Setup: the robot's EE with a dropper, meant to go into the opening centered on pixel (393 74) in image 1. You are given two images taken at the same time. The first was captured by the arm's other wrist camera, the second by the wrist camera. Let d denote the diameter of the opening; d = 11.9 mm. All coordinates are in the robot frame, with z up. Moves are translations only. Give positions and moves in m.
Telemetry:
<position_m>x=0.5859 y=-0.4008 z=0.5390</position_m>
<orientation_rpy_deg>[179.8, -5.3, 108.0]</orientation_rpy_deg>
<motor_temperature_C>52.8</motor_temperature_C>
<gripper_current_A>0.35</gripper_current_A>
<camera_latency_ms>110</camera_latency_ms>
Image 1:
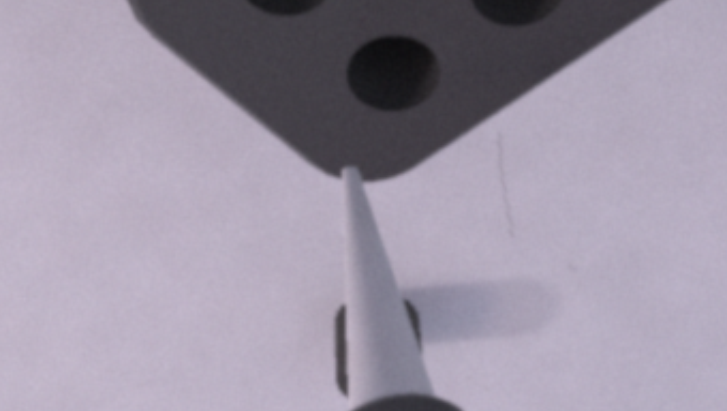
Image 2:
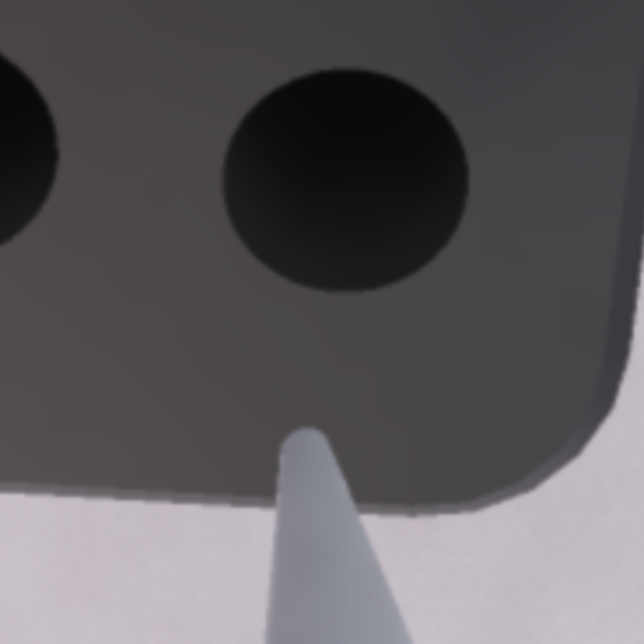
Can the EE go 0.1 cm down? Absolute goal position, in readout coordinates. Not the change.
x=0.5859 y=-0.4008 z=0.5380
